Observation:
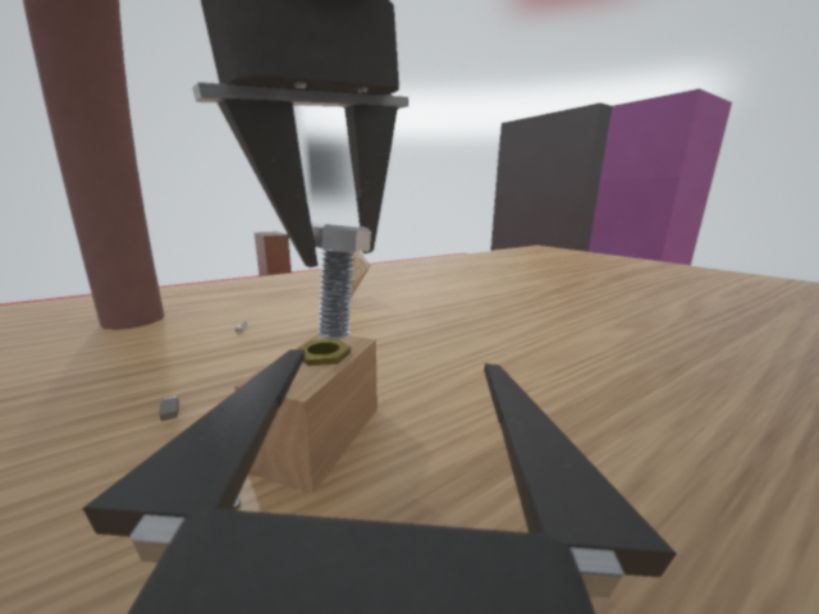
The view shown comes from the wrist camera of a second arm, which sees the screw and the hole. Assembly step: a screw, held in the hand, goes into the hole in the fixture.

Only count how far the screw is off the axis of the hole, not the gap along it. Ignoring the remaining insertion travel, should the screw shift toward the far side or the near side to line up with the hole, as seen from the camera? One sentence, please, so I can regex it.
It should shift toward the far side.
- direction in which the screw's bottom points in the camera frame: [-0.10, 0.97, 0.22]
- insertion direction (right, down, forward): [0.00, 0.95, 0.30]
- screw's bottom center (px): (333, 335)
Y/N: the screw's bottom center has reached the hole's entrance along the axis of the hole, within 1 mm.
no
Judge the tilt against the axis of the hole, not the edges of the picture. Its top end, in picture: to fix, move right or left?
left
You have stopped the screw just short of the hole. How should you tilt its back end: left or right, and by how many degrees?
Left, 6.3°
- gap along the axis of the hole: 11.4 mm
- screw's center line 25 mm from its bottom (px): (335, 295)
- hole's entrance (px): (323, 348)
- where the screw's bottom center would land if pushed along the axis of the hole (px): (334, 351)
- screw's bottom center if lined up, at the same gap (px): (322, 331)
